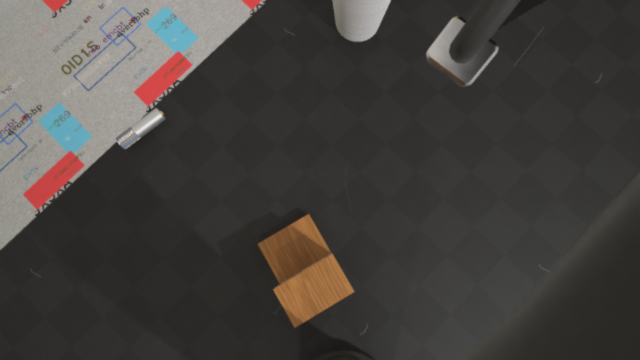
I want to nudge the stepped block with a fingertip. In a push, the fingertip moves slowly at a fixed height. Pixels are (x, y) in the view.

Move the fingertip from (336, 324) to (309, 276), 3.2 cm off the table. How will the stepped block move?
It slides along with almost no turn.
